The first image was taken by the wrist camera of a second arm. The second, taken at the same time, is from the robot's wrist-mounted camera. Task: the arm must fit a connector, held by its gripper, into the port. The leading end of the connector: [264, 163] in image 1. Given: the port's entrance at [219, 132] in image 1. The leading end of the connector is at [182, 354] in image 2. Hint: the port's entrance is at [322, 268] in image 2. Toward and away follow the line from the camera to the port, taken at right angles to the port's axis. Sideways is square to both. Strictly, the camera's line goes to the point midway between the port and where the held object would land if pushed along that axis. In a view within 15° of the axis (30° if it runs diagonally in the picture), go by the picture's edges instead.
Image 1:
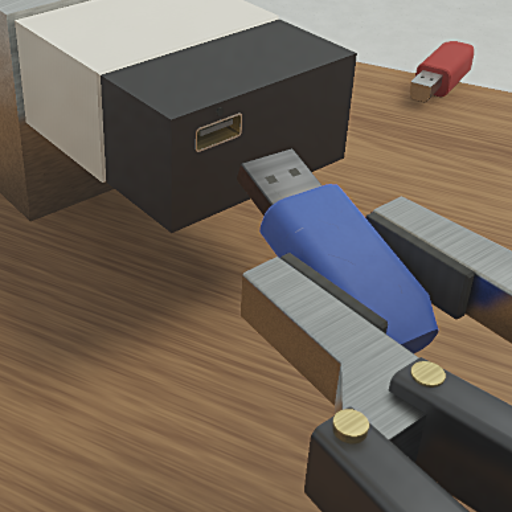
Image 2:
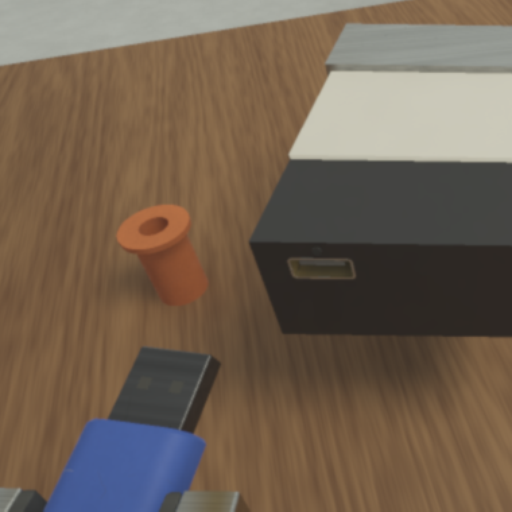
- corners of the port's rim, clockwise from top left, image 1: [197, 130], [240, 114], [239, 134], [196, 150]
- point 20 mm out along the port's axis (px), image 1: [278, 168]
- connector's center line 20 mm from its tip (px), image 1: [322, 239]
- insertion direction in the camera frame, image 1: [-0.58, -0.45, 0.68]
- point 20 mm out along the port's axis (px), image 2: [294, 346]
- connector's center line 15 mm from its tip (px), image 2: [140, 450]
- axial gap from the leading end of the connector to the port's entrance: 0.0296 m
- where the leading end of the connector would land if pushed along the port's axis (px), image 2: [246, 231]
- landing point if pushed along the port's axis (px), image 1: [172, 106]

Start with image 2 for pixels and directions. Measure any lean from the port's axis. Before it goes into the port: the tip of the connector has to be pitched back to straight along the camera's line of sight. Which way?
Away from the lens

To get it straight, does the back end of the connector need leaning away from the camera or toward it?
Toward the camera

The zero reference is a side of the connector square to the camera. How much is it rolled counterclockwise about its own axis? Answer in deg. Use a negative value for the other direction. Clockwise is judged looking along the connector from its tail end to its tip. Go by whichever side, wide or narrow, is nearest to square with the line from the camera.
31

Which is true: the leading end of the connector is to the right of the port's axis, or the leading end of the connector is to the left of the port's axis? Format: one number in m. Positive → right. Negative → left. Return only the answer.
-0.0168

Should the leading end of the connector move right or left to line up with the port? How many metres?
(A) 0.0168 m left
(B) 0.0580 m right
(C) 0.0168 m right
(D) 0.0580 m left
C

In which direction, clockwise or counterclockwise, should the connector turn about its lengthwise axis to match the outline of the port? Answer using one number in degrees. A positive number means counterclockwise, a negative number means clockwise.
0

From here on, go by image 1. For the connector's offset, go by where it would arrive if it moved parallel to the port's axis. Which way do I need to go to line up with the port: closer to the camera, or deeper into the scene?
Deeper into the scene.

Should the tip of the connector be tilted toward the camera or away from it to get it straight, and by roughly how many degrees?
Away from the camera, 7°

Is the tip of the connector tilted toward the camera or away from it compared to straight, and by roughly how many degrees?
Toward the camera, 7°

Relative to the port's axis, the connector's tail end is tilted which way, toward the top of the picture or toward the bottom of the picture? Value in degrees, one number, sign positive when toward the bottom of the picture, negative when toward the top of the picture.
18

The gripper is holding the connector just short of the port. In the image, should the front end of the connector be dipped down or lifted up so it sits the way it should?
down
